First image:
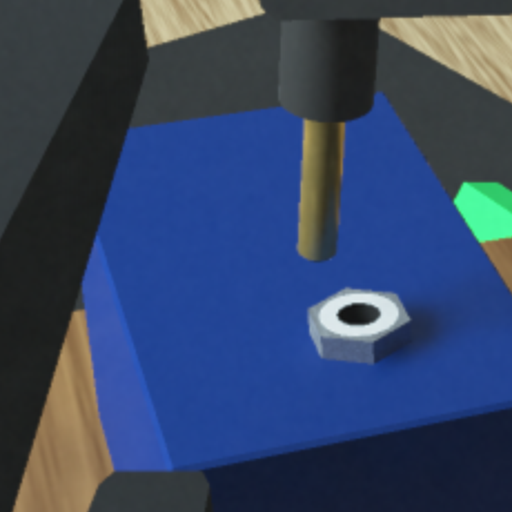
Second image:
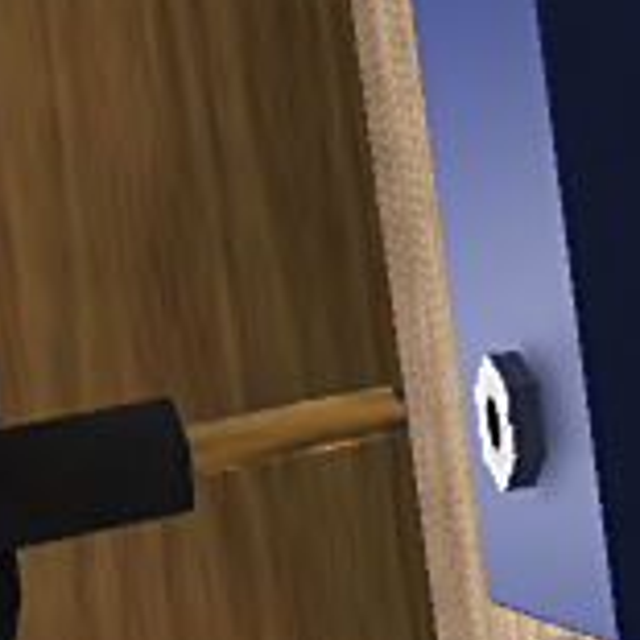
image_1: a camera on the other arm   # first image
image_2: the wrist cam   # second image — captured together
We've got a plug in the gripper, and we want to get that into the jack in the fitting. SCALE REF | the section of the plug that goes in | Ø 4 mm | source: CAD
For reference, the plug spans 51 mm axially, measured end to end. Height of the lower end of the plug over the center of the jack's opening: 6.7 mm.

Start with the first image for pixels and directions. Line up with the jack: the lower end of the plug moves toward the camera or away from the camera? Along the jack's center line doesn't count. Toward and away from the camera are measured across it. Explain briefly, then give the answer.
The first image: tip at (317,254), jack at (359,314)
The second image: tip at (399,408), jack at (494,423)
Let g be the gap along the axis, d the offset away from the first image's camera, and s the offset to the right in the first image
s ≈ -3.9 mm
In the first image it looks 6.3 mm out along the axis: 0.84 g + 0.54 d + 0.01 s = 6.3
In the second image it looks -2.2 mm across the axis (down is positive): -0.97 d + 0.24 s = -2.2
Solving: g = 6.7 mm, d = 1.3 mm
=> Toward
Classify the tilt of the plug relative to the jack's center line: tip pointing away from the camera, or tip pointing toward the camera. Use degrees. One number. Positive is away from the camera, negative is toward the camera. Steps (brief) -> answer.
If it were straight, the plug would be seen about 59° from end-on
It's seen about 57° from end-on
Its back end leans 59 - 57 = 2° toward the camera, so its tip points away from the camera
=> 2
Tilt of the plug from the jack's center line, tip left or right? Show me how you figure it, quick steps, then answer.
Tip at (317,254)
20 mm back along its center line: (327,81)
If it were straight, that would be at (306,76)
The difference has a component of 21.0 px right
At about 10.48 px/mm, that's 21.0 / 10.48 = 2.0 mm
Its back end leans asin(2.0 / 20) = 6° that way, so its tip points left
=> Left
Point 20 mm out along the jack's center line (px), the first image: (350,142)
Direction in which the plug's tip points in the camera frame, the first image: [-0.13, 0.84, 0.53]
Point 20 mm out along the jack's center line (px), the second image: (241,457)
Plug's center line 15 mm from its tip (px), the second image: (216,446)
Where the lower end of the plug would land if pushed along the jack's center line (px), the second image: (480,397)
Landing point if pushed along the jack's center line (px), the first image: (320,310)
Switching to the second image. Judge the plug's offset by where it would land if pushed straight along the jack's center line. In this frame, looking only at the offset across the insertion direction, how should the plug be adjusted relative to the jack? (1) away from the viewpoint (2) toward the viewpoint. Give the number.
2
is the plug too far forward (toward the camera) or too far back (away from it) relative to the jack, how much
too far back, 3.5 mm
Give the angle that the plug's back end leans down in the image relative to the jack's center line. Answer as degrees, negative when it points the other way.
4
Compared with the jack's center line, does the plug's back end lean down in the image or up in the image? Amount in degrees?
4° down
